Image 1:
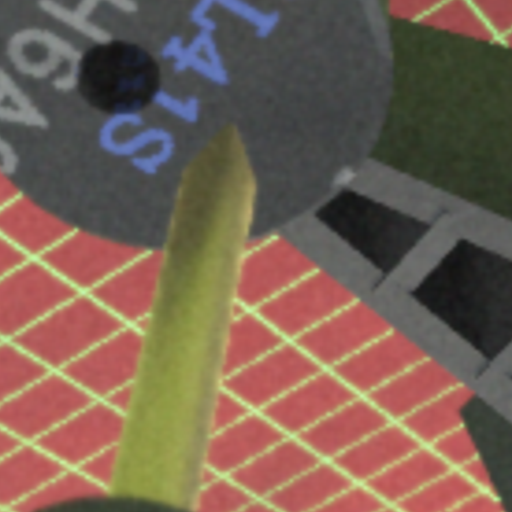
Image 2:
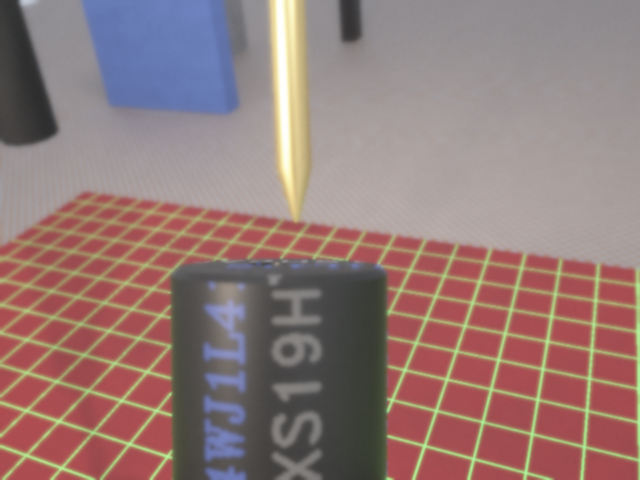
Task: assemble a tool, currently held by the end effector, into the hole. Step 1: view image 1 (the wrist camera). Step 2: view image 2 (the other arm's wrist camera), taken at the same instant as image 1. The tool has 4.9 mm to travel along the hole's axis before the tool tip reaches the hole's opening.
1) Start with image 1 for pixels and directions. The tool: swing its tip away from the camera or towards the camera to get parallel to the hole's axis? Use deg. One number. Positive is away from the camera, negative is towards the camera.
0.4
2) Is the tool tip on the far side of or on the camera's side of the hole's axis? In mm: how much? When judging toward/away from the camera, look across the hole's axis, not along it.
Camera's side, 1 mm
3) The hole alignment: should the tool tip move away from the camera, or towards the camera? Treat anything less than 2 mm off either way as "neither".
neither
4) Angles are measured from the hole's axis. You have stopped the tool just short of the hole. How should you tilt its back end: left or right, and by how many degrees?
Right, 4.4°
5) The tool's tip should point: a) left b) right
a
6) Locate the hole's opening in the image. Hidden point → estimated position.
[118, 78]
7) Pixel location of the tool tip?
[230, 127]
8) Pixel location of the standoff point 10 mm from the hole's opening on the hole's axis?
[104, 176]
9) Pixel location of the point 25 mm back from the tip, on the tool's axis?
[168, 421]
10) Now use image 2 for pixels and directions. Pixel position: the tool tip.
[296, 222]
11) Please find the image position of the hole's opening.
[268, 263]
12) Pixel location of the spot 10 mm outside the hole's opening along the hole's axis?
[267, 176]
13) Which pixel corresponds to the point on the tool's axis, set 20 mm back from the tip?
[288, 36]
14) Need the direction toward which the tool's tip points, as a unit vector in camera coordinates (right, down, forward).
[0.04, 1.00, -0.02]
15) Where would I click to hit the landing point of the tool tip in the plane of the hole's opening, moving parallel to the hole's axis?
[296, 267]
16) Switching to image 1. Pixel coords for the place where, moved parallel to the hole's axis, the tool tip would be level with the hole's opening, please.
[233, 80]
